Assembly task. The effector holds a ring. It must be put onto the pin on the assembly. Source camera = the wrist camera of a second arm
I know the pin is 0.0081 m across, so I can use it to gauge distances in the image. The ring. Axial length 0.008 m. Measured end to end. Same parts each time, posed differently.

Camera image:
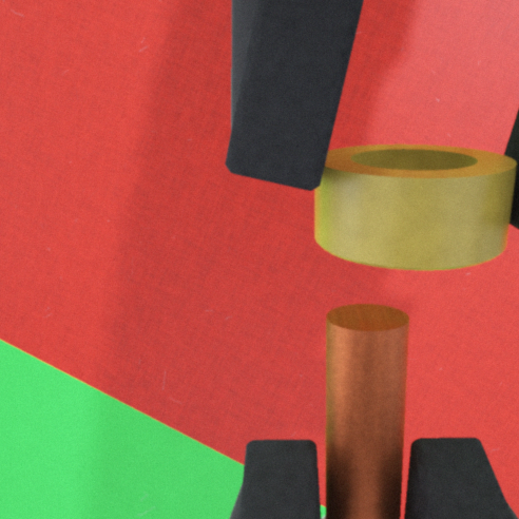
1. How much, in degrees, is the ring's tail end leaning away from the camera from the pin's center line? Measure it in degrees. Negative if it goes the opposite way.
-5
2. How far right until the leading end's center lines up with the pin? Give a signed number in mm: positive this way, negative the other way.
-4
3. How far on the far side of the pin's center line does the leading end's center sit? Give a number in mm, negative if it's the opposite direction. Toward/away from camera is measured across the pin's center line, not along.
0
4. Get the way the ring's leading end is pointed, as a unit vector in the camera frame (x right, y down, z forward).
[0.01, 0.93, 0.36]

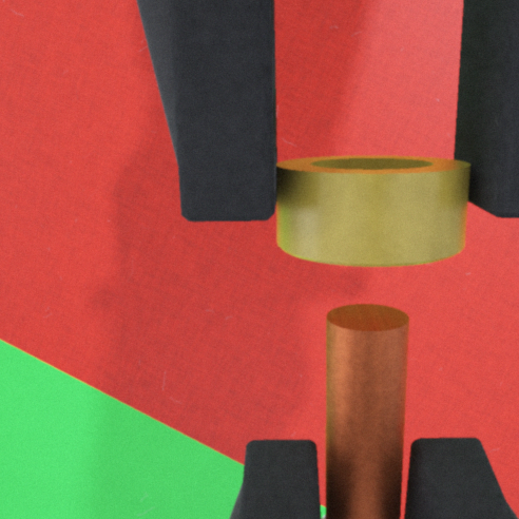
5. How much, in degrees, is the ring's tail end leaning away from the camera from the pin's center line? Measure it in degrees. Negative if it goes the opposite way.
0
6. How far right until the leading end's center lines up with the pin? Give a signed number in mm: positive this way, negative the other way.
0
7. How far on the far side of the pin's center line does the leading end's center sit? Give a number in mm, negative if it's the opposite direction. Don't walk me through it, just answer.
0
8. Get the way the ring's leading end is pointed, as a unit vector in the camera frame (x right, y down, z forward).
[0.01, 0.96, 0.28]

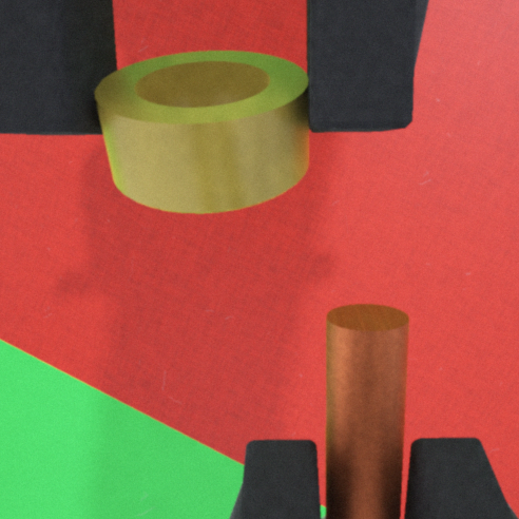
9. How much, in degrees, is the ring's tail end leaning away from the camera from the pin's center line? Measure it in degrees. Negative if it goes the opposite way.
-21
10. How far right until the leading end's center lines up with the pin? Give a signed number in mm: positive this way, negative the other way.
14
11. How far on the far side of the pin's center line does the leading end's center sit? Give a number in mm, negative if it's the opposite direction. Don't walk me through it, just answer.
-1
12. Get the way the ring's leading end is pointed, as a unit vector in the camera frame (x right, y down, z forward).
[0.02, 0.80, 0.60]

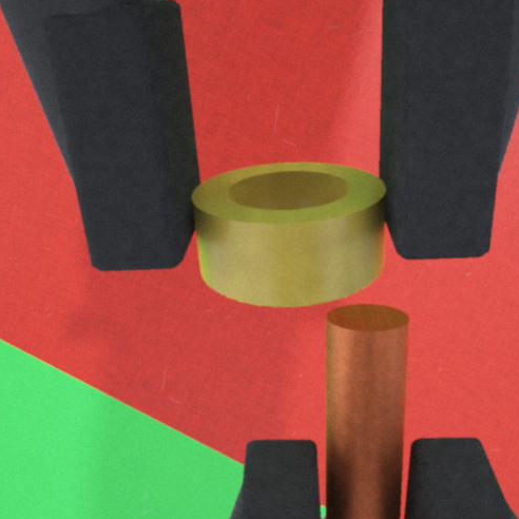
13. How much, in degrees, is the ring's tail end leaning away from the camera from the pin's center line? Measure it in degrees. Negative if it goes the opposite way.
-10
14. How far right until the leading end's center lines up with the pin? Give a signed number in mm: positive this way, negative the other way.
7
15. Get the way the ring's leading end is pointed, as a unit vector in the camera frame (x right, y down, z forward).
[0.04, 0.89, 0.45]

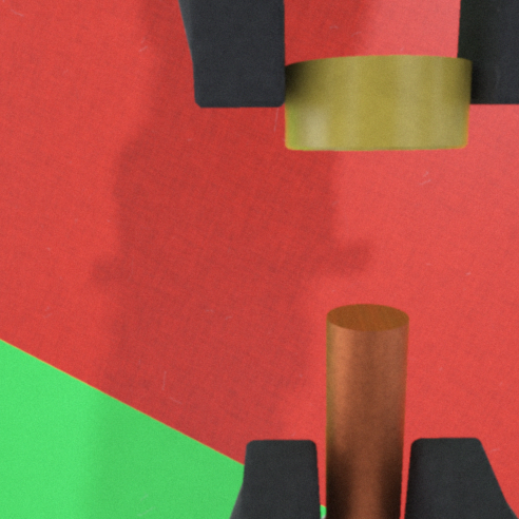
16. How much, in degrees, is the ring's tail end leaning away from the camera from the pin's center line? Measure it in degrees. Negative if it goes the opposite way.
2
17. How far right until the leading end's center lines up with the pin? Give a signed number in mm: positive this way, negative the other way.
0
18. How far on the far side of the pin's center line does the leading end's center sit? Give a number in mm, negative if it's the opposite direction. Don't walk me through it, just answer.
4
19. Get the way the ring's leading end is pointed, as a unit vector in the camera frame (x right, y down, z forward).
[0.01, 0.97, 0.24]

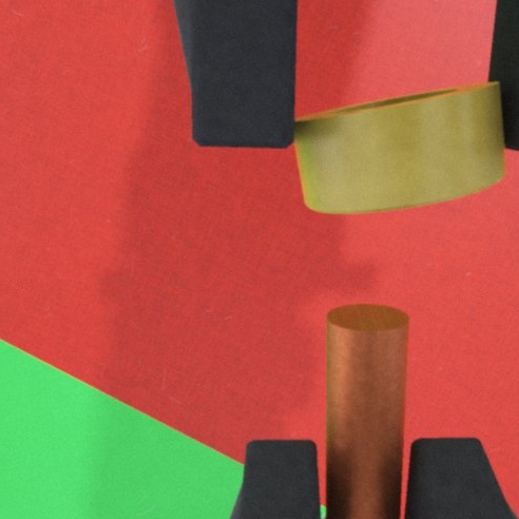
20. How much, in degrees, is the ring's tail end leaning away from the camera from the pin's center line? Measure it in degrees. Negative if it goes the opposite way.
-2
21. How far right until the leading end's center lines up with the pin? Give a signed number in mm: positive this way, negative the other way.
-3
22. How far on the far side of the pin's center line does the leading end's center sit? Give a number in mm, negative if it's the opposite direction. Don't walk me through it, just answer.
-2
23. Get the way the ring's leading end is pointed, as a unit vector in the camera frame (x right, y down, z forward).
[0.18, 0.94, 0.30]

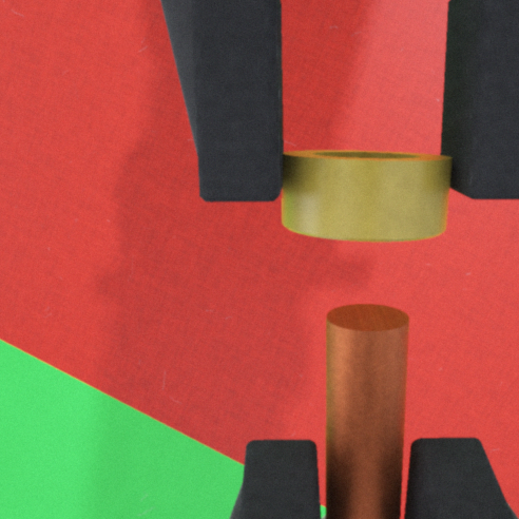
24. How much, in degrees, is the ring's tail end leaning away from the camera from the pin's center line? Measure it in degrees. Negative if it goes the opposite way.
1
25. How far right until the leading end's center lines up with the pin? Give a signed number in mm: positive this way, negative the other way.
1
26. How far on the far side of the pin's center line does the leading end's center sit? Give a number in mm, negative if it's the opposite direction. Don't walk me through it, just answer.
8
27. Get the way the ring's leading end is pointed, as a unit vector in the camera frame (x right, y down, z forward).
[-0.02, 0.96, 0.26]

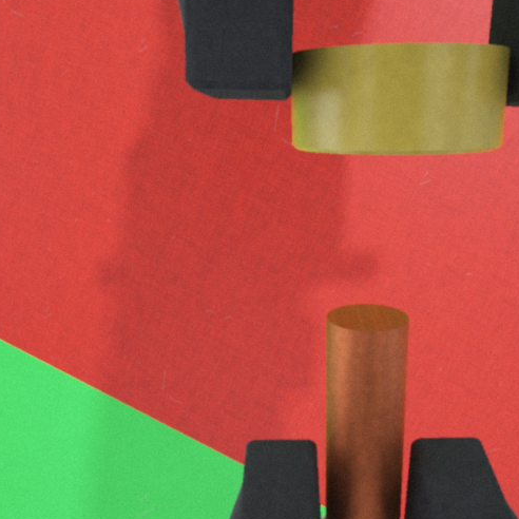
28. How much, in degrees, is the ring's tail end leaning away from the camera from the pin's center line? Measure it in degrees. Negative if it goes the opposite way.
0
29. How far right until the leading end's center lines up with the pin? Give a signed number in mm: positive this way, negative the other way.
-2
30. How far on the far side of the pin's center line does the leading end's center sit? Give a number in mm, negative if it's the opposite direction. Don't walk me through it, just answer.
-3
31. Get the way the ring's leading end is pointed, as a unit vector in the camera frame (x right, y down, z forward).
[0.01, 0.96, 0.28]
